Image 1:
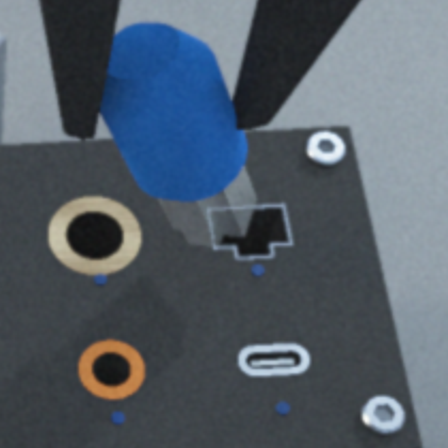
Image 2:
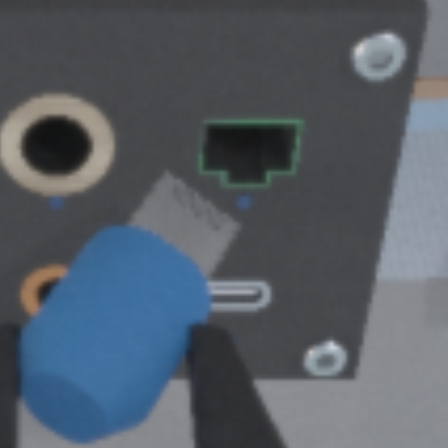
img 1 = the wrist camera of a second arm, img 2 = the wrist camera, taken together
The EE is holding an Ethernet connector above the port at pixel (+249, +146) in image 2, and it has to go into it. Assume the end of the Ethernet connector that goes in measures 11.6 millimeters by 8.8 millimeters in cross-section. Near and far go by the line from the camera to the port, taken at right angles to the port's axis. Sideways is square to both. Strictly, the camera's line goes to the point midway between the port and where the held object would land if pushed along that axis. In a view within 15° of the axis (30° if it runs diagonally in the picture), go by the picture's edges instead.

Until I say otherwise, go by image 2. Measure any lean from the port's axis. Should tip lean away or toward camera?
toward
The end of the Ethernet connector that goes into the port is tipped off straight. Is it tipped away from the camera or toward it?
away
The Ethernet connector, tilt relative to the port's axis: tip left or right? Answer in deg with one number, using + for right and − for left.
24
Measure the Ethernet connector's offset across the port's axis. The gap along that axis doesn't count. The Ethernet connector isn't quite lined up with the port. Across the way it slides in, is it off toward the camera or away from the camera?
away
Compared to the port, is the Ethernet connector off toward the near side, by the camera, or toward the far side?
Toward the far side, 2.2 mm.
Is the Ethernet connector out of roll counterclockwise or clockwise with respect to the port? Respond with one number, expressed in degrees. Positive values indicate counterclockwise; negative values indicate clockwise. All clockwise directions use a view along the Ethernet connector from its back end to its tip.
-27
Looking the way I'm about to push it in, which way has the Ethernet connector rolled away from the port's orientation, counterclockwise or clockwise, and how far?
Clockwise, 27°.
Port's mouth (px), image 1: [249, 226]
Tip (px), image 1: [215, 215]
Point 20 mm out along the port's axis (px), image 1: [278, 146]
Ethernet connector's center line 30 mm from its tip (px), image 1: [161, 96]
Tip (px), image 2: [191, 213]
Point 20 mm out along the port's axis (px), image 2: [266, 238]
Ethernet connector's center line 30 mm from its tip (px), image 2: [98, 354]
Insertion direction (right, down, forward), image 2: [0.00, -0.68, 0.74]
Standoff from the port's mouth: 9.4 mm
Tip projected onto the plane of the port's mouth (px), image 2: [186, 171]
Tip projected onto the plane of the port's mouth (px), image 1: [203, 249]
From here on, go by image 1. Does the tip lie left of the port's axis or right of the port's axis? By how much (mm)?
Left, 5.7 mm
